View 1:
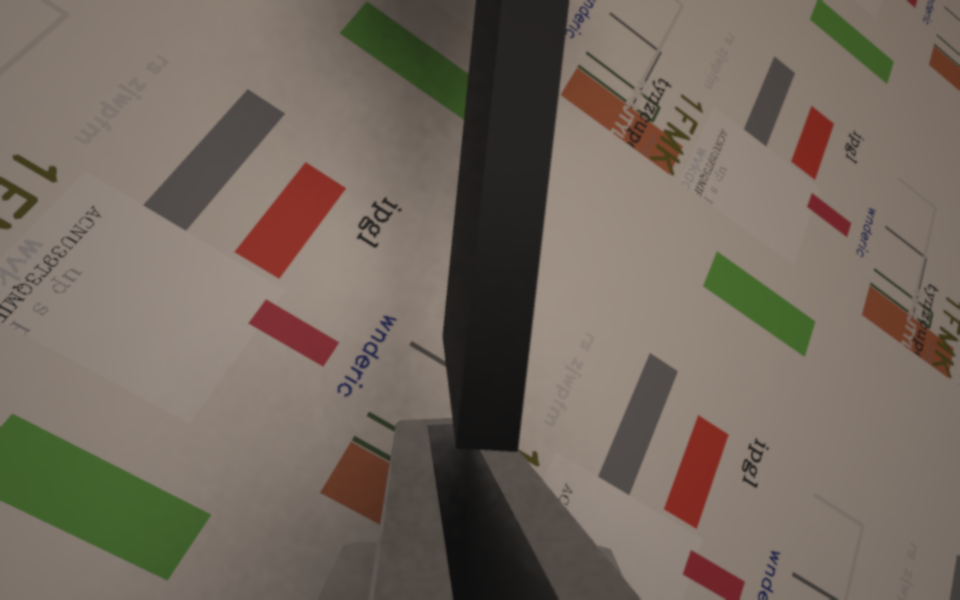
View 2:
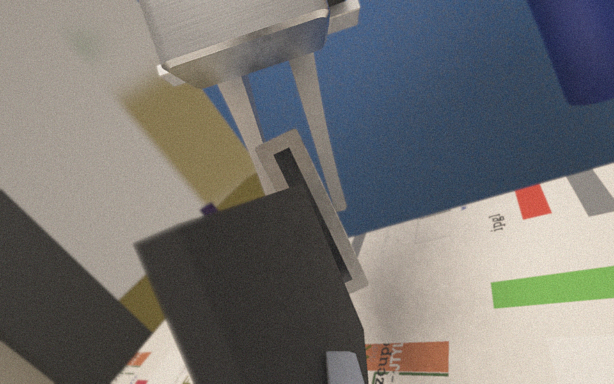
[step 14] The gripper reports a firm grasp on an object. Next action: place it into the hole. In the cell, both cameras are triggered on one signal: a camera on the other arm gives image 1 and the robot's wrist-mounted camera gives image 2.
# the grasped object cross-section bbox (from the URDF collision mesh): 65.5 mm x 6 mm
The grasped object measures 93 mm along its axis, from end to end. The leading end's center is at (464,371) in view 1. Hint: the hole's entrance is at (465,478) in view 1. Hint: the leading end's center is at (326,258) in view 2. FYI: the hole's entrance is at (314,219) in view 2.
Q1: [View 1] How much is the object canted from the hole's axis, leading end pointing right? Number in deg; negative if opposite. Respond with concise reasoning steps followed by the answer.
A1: Leading end at (464,371)
50 mm back along its center line: (497,55)
If it were straight, that would be at (460,70)
The difference has a component of 35.9 px right
At about 6.19 px/mm, that's 35.9 / 6.19 = 5.8 mm
Its rear end leans asin(5.8 / 50) = 7° that way, so its leading end points left
So: -7
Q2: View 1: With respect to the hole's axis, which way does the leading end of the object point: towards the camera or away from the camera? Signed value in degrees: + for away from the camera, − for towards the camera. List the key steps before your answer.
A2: If it were straight, the object would be seen about 84° from end-on
It's seen about 77° from end-on
Its rear end leans 84 - 77 = 7° towards the camera, so its leading end points away from the camera
So: 7
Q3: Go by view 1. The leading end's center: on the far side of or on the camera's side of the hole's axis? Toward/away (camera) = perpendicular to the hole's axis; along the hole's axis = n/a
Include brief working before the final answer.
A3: View 1: leading end at (464,371), hole at (465,478)
View 2: leading end at (326,258), hole at (314,219)
Let g be the gap along the axis, d the offset away from view 1's camera, and s the offset to the right in view 1
s ≈ 0.1 mm
In view 1 it looks 16.4 mm out along the axis: 0.95 g + 0.31 d = 16.4
In view 2 it looks 17.1 mm out along the axis: 0.24 g + 0.95 d + 0.18 s = 17.1
Solving: g = 12.4 mm, d = 14.8 mm
So: far side
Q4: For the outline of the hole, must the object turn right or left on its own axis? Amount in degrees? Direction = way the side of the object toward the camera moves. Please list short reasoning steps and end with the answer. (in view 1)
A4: Across its leading end, its midline runs from (445,369) to (482,372)
Matched to the hole, that would run from (446,369) to (482,372)
So it's rolled about 2° left
So: right, 2°
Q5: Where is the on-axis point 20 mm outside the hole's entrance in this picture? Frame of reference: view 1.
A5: (462,326)
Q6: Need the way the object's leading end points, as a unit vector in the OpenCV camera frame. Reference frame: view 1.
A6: [-0.10, 0.99, 0.07]
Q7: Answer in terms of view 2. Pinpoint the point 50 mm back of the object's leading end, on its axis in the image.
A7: (312,316)
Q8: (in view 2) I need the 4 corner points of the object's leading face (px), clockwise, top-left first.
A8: (289,189), (302,183), (363,328), (350,333)
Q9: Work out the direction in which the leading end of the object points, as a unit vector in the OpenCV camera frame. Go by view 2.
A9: [0.14, -0.08, 0.99]
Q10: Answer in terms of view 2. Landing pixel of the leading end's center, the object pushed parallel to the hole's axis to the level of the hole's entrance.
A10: (324,248)
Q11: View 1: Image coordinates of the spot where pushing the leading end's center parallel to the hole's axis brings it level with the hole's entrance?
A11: (465,448)
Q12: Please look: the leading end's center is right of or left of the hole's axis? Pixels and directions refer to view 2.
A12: right
